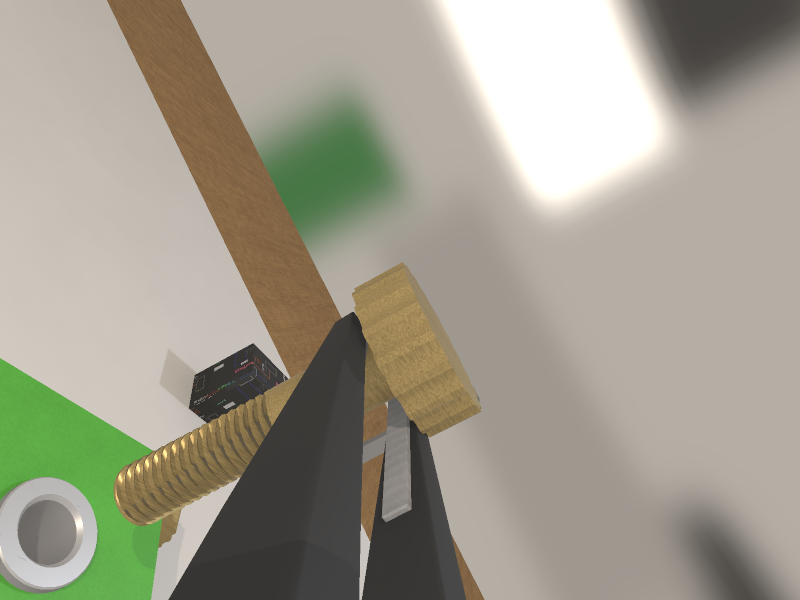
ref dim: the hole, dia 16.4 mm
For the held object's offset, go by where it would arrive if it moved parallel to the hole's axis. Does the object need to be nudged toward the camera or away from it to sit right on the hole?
Away from it
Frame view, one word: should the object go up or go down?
up
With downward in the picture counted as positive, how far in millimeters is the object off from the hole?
+2.4 mm
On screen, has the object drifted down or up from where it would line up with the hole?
Down
